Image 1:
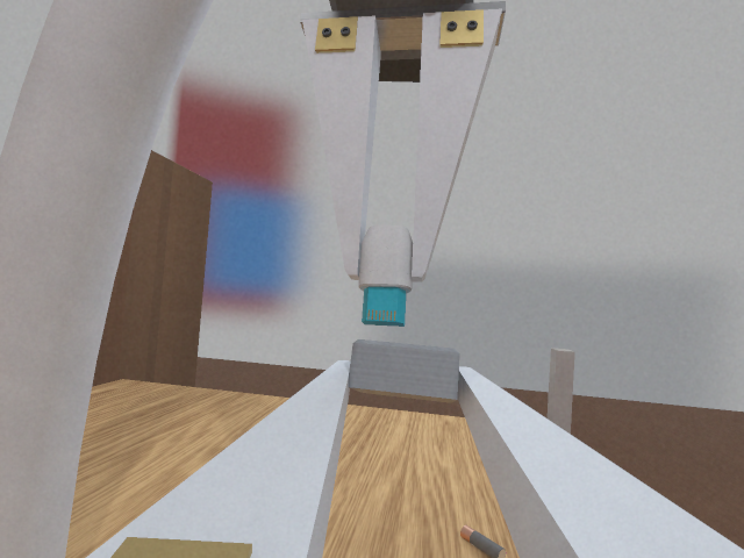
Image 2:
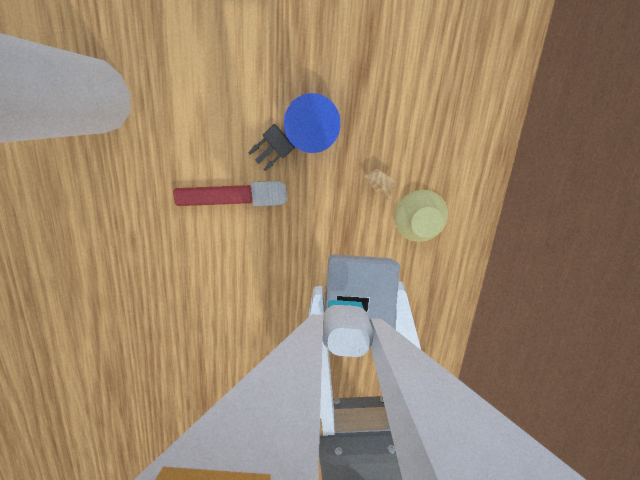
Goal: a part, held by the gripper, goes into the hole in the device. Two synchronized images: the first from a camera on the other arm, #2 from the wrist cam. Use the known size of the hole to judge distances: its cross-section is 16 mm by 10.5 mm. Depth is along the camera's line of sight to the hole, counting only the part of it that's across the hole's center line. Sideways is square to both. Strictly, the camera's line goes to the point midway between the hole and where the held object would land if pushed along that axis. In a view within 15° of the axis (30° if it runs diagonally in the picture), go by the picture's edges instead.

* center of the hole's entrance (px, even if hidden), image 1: (393, 347)
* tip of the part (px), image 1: (382, 323)
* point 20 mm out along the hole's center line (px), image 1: (399, 294)
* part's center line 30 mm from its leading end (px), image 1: (387, 246)
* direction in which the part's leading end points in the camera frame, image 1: [-0.07, 0.97, -0.25]
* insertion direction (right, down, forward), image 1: [-0.12, 0.95, -0.30]
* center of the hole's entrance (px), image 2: (352, 307)
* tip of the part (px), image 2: (344, 310)
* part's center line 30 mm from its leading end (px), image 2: (347, 335)
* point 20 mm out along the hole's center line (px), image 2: (357, 318)
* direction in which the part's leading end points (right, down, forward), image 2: [0.01, -0.13, 0.99]
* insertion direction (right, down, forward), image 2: [-0.04, -0.08, 1.00]
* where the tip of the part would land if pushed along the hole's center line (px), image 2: (342, 306)
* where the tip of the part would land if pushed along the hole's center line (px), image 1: (380, 346)
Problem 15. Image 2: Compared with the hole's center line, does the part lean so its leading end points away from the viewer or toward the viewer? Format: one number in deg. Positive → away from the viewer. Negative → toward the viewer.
-2
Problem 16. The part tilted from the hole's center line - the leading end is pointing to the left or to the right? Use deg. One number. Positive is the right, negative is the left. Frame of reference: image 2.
4
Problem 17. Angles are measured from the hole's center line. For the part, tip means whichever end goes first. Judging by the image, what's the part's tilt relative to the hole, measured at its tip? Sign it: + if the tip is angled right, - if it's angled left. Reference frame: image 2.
4°
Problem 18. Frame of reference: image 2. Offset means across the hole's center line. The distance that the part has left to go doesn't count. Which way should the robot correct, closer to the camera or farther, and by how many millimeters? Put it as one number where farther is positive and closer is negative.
+2 mm
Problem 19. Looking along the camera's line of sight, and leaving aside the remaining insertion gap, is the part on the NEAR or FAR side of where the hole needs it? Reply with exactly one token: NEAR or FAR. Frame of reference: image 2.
NEAR
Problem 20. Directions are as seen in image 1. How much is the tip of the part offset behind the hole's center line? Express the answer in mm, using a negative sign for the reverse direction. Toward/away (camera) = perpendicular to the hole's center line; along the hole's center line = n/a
1
